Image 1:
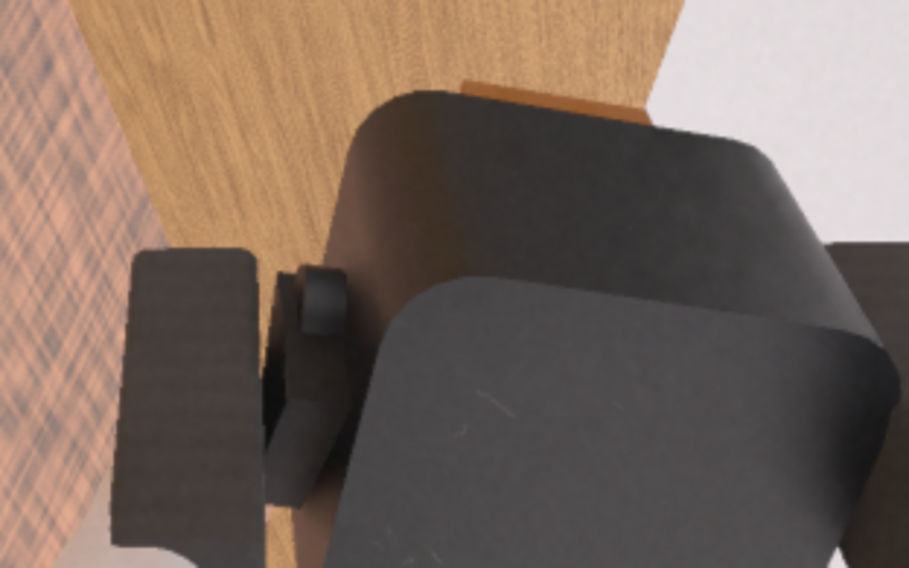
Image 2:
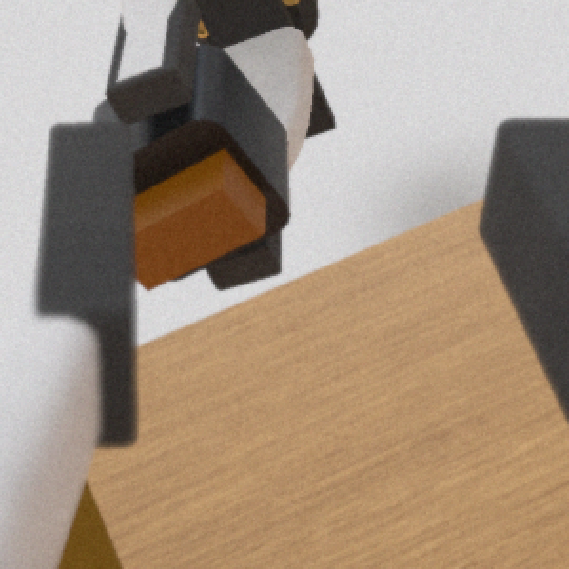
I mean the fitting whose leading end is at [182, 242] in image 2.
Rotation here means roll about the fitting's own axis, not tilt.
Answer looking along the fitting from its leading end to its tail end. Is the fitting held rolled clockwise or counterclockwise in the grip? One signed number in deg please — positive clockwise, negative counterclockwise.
-11
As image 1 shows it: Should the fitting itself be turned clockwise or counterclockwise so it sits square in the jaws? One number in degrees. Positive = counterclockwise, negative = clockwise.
11
